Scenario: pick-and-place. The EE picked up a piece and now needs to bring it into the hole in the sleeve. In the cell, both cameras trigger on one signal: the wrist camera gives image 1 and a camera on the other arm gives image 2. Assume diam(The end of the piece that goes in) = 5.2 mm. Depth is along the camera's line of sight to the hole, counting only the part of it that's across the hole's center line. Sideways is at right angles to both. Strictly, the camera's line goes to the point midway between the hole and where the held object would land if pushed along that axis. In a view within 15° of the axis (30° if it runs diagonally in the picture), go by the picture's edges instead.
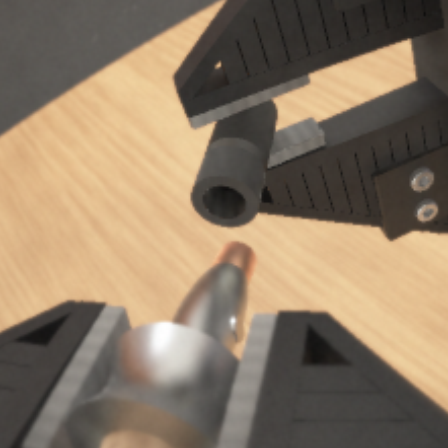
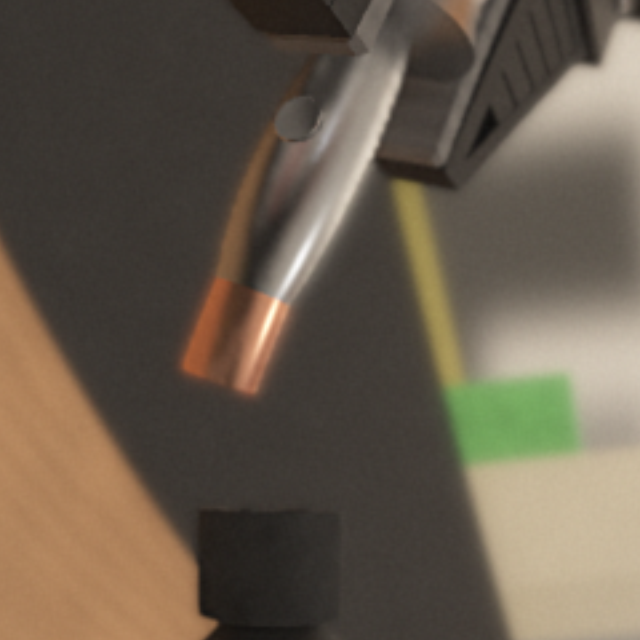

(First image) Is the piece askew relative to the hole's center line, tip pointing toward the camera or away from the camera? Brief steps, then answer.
If it were straight, the piece would be seen about 49° from end-on
It's seen about 31° from end-on
Its rear end leans 49 - 31 = 18° toward the camera, so its tip points away from the camera
Answer: away
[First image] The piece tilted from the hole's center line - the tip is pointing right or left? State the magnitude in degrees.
right, 7°
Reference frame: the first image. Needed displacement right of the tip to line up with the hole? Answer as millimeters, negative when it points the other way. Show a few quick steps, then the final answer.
Tip at (237, 258), hole at (224, 202)
Gap along the axis ≈ 7.7 mm
Pushed straight in, it lands at (246, 217)
Its miss has a component of 25.1 px right
Scale that way ≈ 7.31 px/mm
Offset = 25.1 / 7.31 = 3.4 mm
Answer: -3.4
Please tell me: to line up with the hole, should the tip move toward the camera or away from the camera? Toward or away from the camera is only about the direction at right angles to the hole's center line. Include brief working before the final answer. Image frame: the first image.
The first image: tip at (237, 258), hole at (224, 202)
The second image: tip at (217, 382), hole at (270, 509)
Let g be the gap along the axis, d the offset away from the first image's camera, and s the offset to the right in the first image
s ≈ 3.4 mm
In the first image it looks 6.4 mm out along the axis: 0.7 g + 0.71 d - 0.02 s = 6.4
In the second image it looks 7.6 mm out along the axis: 1.0 g + 0.02 d - 0.02 s = 7.6
Solving: g = 7.6 mm, d = 1.6 mm
Answer: toward
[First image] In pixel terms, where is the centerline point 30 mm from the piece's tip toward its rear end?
(164, 420)
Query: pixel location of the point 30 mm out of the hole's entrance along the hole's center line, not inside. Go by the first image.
(175, 401)
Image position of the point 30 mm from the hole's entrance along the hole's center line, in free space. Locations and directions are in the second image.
(308, 75)
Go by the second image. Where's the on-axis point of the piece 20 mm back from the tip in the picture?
(343, 92)
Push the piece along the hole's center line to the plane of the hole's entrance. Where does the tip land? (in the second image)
(212, 507)
